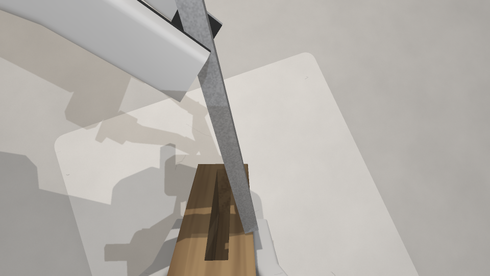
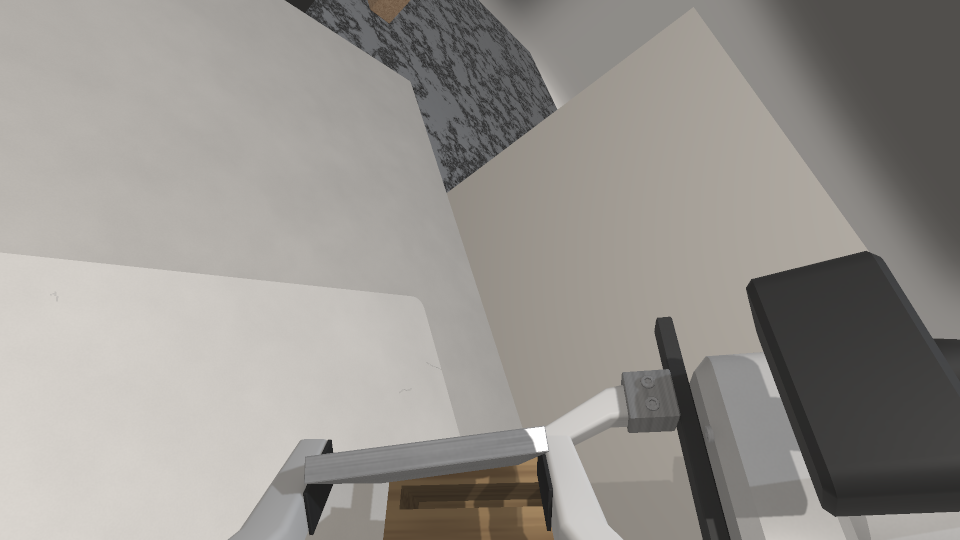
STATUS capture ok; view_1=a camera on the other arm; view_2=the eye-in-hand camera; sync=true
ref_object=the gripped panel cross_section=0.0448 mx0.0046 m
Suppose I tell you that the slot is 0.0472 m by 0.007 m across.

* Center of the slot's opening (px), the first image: (221, 203)
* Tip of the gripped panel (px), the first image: (242, 185)
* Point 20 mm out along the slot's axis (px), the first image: (219, 159)
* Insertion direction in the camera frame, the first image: [-0.01, 0.90, 0.44]
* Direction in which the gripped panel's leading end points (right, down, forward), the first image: [0.18, 0.84, 0.52]
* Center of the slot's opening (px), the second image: (472, 495)
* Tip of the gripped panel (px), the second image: (450, 466)
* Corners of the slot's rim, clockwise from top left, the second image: (401, 485), (545, 481), (547, 506), (399, 509)
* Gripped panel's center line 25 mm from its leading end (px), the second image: (444, 463)
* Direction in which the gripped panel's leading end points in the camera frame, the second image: [-0.01, 0.43, 0.90]
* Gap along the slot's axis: 3.1 mm
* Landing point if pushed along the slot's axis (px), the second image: (451, 468)
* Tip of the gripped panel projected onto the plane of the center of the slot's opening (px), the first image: (242, 191)

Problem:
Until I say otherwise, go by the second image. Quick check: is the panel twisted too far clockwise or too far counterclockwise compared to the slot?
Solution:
counterclockwise

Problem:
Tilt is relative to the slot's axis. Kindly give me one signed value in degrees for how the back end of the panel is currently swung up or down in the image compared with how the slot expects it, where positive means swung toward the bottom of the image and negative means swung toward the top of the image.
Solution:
+11°

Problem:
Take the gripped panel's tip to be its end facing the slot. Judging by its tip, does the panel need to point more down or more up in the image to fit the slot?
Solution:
down

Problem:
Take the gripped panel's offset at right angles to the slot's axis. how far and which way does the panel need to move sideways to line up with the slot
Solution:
7.3 mm right

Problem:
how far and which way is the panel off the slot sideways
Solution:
7.3 mm left

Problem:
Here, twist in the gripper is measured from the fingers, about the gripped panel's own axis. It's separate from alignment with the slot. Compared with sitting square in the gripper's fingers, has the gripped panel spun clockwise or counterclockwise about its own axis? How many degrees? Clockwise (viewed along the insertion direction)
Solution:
6° counterclockwise

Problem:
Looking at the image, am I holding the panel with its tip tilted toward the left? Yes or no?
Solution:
Yes

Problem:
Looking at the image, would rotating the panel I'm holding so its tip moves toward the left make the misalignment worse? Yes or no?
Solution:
Yes

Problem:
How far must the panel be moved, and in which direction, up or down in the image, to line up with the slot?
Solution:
8.3 mm down

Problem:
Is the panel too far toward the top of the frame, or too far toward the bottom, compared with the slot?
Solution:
Too far toward the top

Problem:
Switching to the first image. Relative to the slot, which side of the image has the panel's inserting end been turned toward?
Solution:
Right

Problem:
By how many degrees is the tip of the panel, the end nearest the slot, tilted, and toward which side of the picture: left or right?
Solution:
12° to the right

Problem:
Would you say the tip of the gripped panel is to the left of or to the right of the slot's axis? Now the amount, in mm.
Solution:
8.5 mm right

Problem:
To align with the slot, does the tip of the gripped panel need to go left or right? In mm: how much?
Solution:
8.5 mm left
